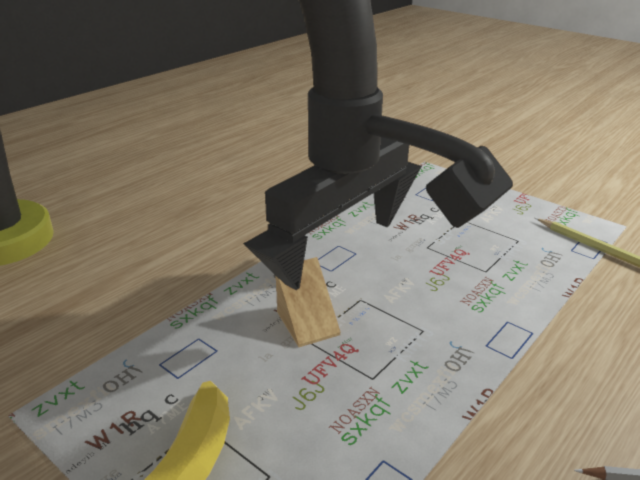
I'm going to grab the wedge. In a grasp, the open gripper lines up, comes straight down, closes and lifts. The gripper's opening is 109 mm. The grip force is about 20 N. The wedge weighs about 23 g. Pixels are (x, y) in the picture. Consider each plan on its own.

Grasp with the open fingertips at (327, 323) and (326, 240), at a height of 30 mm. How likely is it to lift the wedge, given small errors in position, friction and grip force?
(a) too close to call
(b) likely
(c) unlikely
c

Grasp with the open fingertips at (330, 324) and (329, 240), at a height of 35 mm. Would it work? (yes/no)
no

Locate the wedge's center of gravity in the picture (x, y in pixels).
(304, 303)
